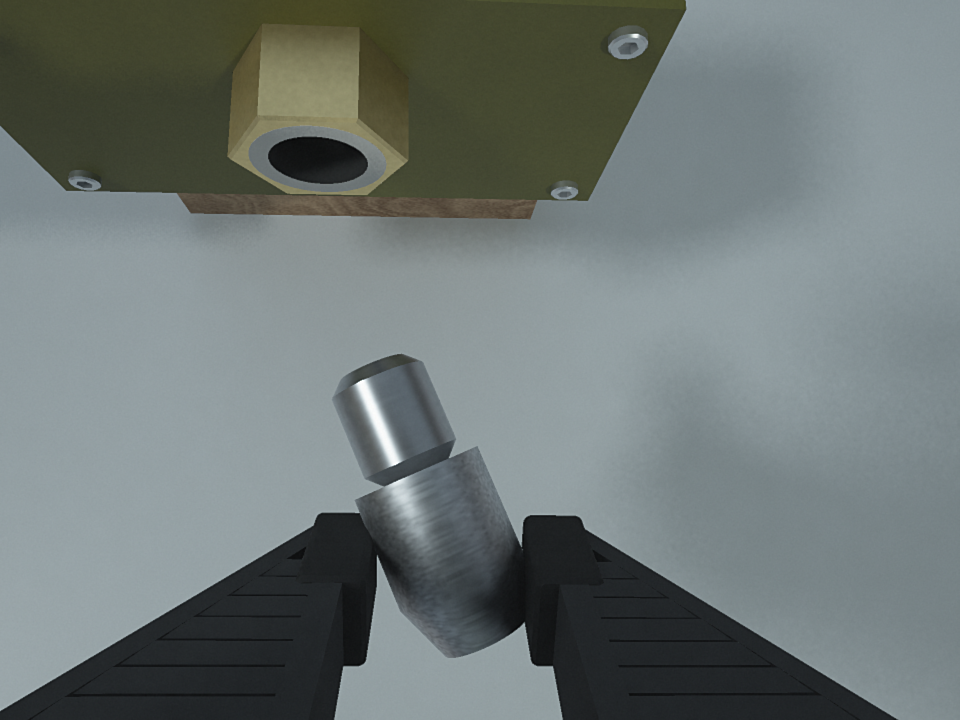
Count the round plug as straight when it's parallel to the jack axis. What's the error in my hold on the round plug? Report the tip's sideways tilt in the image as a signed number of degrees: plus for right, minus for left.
-23.3°

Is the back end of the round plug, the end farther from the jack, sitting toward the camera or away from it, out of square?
Away from it

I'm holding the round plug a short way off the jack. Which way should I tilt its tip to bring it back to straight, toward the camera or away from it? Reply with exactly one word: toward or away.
away

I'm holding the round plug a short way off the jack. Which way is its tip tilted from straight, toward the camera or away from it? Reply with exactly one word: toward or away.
toward

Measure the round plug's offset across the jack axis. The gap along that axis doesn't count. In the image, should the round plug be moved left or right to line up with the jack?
Left

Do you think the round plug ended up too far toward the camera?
No

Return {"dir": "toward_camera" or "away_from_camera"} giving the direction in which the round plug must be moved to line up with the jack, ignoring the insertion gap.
{"dir": "toward_camera"}
